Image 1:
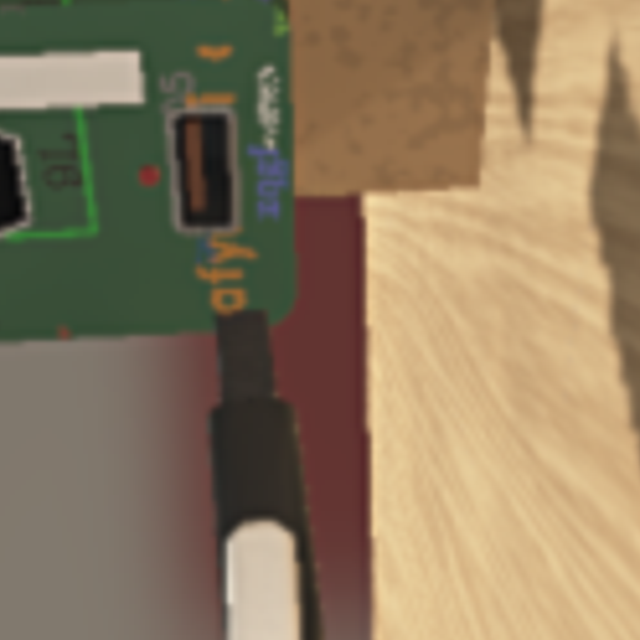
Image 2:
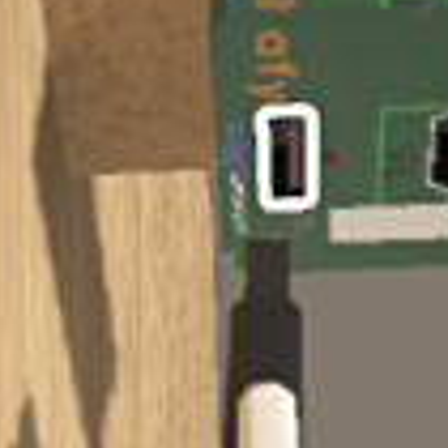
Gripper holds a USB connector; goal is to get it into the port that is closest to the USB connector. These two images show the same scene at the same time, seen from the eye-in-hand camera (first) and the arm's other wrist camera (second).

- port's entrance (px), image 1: (204, 171)
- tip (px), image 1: (242, 360)
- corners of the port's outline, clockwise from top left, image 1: (173, 114), (227, 112), (233, 225), (182, 228)
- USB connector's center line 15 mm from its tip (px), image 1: (256, 487)
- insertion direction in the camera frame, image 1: [-0.04, -0.76, 0.65]
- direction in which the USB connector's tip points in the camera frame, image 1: [-0.08, -0.79, 0.60]
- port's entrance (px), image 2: (287, 158)
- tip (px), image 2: (269, 284)
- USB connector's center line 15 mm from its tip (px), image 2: (267, 373)
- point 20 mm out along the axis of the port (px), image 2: (293, 262)
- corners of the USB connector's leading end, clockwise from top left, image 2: (246, 238), (289, 237), (291, 328), (250, 328)
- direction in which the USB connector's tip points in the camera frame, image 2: [0.02, -0.70, 0.71]
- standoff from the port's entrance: 26.0 mm
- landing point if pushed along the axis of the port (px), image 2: (264, 145)
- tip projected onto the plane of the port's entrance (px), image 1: (234, 187)
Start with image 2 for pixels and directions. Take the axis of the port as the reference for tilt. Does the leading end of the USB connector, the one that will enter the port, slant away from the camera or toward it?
away
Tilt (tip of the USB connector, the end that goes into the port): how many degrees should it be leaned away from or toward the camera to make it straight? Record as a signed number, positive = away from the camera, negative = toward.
-3°
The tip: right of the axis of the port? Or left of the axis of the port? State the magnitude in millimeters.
left, 2.8 mm
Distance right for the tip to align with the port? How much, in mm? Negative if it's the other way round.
2.8
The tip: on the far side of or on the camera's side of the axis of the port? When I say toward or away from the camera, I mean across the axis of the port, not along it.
camera's side
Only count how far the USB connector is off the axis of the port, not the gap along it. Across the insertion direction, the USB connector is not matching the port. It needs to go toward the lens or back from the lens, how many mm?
Back from the lens, 2.0 mm.
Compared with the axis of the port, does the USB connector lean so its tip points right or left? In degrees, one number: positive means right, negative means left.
2
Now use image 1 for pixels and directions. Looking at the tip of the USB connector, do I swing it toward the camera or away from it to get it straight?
Away
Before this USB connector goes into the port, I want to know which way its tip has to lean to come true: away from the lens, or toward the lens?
Away from the lens
